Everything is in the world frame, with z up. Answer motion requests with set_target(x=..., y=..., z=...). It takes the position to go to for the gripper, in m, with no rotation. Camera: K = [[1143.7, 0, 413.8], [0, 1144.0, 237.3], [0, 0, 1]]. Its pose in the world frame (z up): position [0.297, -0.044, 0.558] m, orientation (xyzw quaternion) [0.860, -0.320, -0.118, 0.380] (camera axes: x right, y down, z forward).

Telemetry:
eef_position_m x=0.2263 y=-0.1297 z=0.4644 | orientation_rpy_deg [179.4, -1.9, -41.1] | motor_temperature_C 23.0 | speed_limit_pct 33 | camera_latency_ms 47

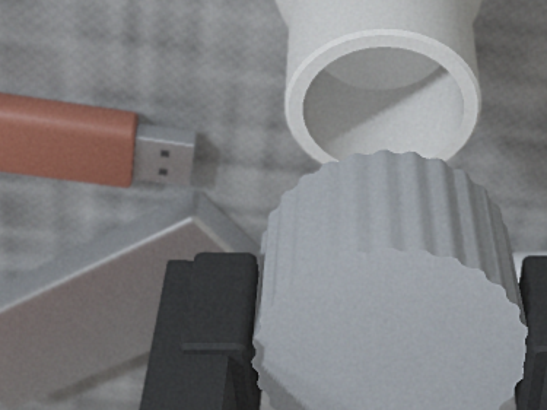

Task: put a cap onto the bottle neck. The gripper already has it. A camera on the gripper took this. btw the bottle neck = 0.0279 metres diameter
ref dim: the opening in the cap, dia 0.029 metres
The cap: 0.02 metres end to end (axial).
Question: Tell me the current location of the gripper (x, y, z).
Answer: x=0.2263 y=-0.1297 z=0.4644
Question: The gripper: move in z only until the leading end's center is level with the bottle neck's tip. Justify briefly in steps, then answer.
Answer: Now at x=0.2263 y=-0.1297 z=0.4644
Move by x=0.0000 y=0.0000 z=-0.0227
x: 0.2263 + 0.0000 = 0.2263
y: -0.1297 + 0.0000 = -0.1297
z: 0.4644 - 0.0227 = 0.4417
Answer: set_target(x=0.2263, y=-0.1297, z=0.4417)
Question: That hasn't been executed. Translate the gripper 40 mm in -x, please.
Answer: set_target(x=0.1863, y=-0.1297, z=0.4644)
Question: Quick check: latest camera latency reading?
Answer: 47 ms
